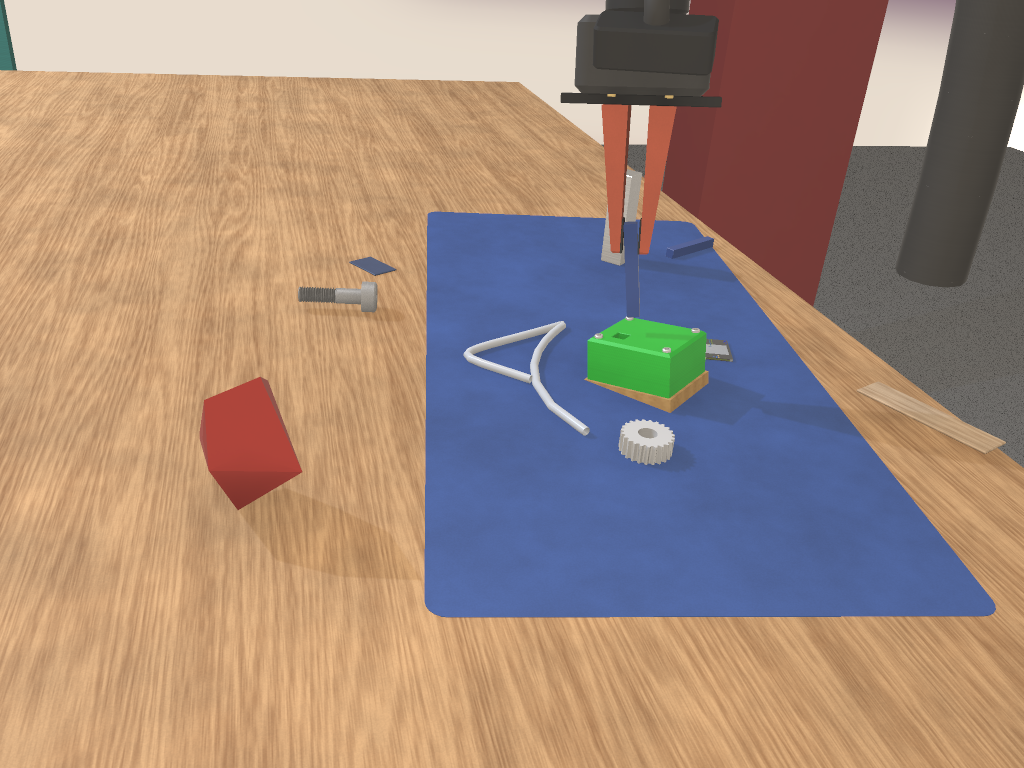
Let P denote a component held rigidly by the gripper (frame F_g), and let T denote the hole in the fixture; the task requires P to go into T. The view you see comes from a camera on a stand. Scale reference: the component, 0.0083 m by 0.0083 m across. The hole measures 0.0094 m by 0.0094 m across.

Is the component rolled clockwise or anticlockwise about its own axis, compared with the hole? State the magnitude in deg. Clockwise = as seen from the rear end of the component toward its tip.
Hard to tell from this view: somewhere between 5° anticlockwise and 42° anticlockwise. I'd look again from closer, or from another side.
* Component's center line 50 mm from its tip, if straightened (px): x=634, y=241
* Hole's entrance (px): x=621, y=335
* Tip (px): x=633, y=315
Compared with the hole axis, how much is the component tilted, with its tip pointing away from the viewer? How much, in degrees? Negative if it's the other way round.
-2
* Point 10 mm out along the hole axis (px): x=621, y=321
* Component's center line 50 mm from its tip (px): x=631, y=240
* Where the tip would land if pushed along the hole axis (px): x=633, y=334
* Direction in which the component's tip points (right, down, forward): [0.09, 0.92, 0.37]
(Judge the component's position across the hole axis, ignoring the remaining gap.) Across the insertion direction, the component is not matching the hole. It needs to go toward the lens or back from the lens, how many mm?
Toward the lens, 3.6 mm.
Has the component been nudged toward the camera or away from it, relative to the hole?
Away from it
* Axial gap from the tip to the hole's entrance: 13.0 mm
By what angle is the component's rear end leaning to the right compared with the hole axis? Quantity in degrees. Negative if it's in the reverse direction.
-3
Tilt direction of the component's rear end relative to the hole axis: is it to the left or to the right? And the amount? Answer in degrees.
Left, 3°
